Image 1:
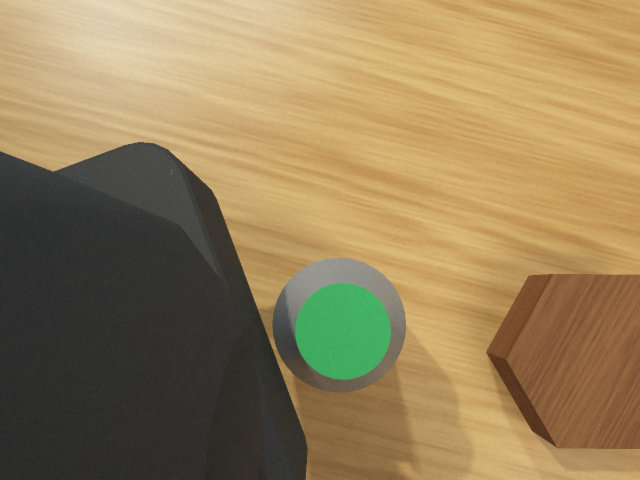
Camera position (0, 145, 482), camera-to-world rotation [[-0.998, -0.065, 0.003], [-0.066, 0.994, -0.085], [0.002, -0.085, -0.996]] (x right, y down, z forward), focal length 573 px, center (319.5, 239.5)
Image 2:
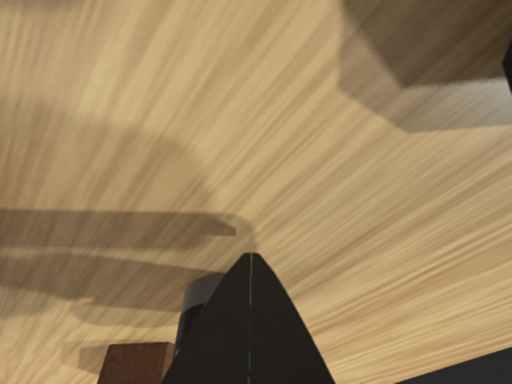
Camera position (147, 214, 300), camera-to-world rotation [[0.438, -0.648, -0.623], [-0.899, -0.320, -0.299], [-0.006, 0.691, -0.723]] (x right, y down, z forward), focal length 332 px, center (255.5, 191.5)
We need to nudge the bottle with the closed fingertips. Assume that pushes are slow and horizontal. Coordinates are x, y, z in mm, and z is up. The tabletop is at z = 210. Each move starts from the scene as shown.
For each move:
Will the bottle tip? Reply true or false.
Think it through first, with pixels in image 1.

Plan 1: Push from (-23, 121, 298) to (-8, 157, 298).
Center of mass: (336, 320)
Path: (392, 218) to (340, 328)
The push is 88 mm up, and the edge of the base is 23 mm past the center of mass.
Tipping takes table friction over about 0.3, and most tables have more.
Answer: true

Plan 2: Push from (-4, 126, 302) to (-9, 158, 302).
Center of mass: (336, 320)
Path: (335, 231) to (343, 332)
The push is 92 mm up, and the edge of the base is 23 mm past the center of mass.
Tipping takes table friction over about 0.2, and most tables have more.
Answer: true
